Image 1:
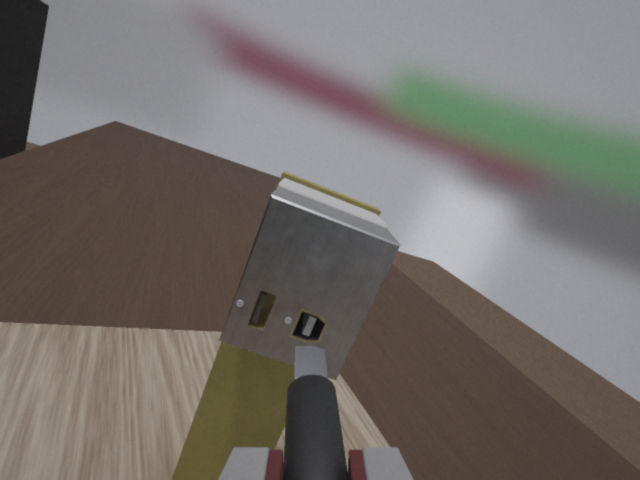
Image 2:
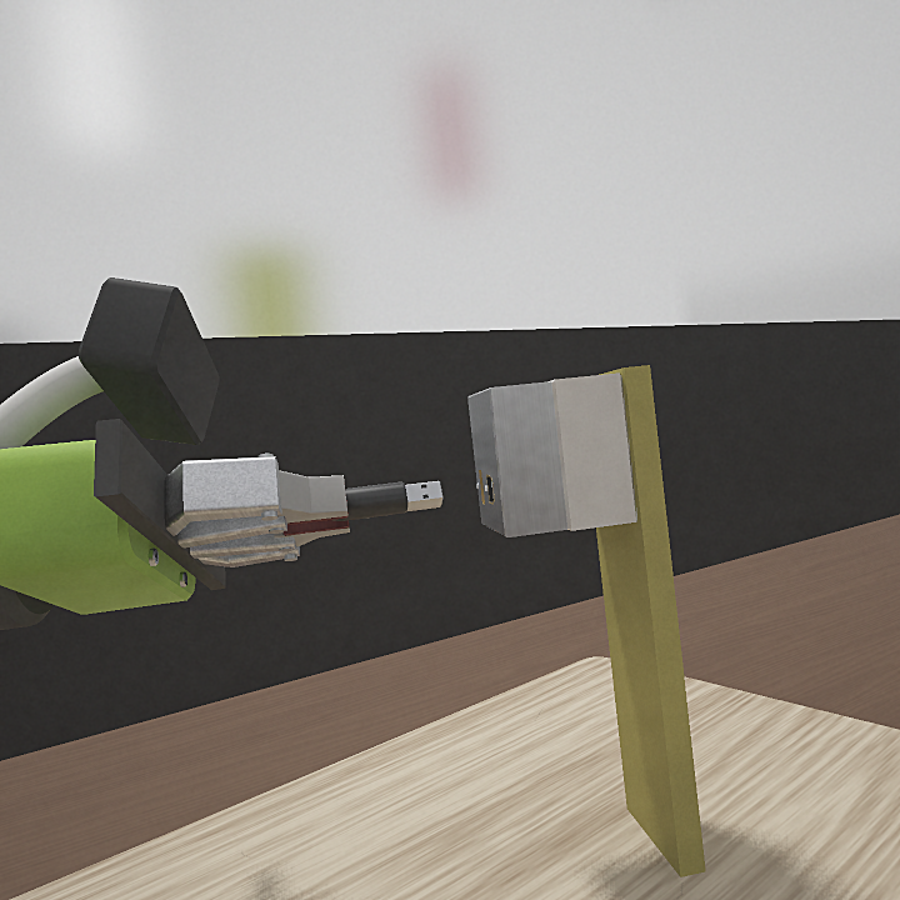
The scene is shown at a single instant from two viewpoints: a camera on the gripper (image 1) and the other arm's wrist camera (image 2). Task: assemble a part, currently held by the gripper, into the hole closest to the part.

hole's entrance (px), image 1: (309,327)
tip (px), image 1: (309,359)
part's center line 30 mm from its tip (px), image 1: (315,468)
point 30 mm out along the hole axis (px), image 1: (306,398)
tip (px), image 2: (440,492)
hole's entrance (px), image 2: (490,489)
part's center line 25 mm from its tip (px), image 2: (366,502)
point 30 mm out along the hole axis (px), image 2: (403,500)
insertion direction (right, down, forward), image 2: [0.98, -0.11, 0.16]
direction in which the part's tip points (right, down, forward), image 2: [0.97, -0.11, 0.21]
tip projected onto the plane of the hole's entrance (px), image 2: (490,486)
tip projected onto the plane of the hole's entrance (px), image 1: (310,324)
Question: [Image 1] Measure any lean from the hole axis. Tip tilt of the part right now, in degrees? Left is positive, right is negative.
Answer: +2.7°
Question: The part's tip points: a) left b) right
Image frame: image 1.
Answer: a
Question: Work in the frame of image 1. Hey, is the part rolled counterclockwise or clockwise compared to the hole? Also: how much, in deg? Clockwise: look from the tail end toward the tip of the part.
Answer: counterclockwise, 21.4 deg
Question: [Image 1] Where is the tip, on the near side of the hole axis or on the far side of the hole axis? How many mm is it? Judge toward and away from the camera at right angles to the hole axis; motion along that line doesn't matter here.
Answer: near side, 1.0 mm
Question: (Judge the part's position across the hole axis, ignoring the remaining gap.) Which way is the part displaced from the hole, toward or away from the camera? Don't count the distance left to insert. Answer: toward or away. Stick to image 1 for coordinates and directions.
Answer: toward
